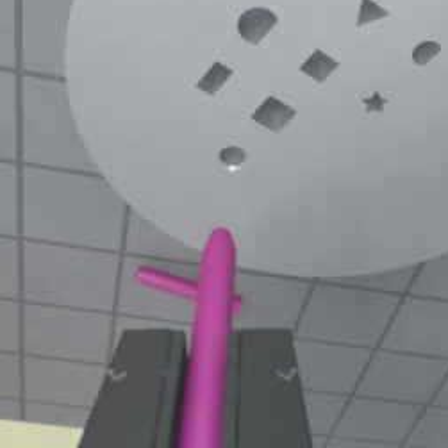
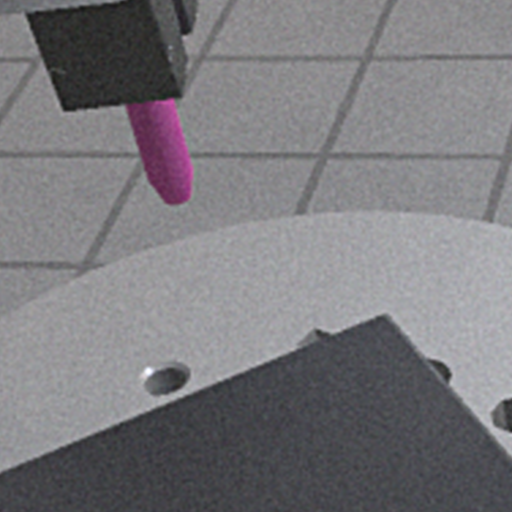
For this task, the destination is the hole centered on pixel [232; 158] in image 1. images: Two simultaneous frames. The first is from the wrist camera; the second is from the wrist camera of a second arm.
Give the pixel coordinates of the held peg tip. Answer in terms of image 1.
(221, 234)
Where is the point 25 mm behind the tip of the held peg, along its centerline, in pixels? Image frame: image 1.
(204, 409)
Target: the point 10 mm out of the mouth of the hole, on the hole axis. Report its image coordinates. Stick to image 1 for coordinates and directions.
(229, 193)
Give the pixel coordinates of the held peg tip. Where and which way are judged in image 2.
(177, 197)
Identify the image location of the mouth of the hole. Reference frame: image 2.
(164, 378)
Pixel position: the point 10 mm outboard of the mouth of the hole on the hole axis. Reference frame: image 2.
(144, 316)
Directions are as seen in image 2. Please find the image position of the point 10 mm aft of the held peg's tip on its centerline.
(155, 124)
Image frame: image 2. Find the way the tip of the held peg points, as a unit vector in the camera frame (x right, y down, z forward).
[0.09, 0.72, 0.69]
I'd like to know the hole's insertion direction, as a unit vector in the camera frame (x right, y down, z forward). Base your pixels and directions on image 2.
[0.09, 0.72, 0.68]
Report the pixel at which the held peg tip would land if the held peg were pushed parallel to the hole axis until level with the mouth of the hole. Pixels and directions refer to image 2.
(227, 371)
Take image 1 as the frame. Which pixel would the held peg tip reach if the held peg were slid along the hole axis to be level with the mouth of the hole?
(232, 129)
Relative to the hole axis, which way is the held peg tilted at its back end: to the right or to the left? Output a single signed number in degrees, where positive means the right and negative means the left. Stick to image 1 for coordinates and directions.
1
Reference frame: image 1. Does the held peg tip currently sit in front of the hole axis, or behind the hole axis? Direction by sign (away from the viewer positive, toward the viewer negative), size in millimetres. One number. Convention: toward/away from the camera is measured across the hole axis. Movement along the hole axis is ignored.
-8.1
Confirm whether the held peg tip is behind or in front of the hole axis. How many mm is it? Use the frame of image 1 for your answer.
in front, 8.1 mm
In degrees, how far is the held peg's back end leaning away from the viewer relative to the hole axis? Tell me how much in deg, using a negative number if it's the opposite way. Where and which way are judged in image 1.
0
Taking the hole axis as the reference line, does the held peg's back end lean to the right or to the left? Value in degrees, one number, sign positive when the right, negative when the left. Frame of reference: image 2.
0
